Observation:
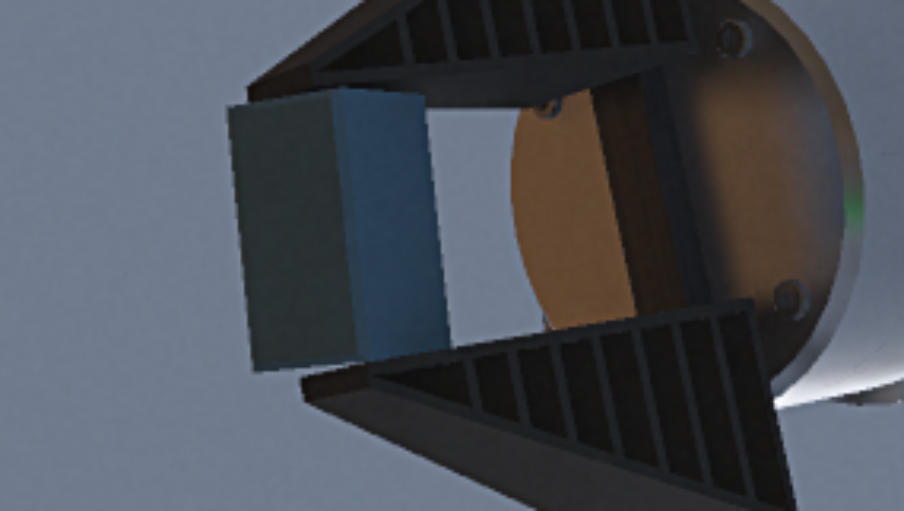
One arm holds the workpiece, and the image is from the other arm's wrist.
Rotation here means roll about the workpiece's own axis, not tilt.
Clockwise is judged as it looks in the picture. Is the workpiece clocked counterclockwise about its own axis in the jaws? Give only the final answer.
No

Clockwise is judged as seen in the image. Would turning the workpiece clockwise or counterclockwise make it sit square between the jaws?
Counterclockwise

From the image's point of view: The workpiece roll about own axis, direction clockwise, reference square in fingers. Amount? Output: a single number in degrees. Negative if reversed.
+5.4
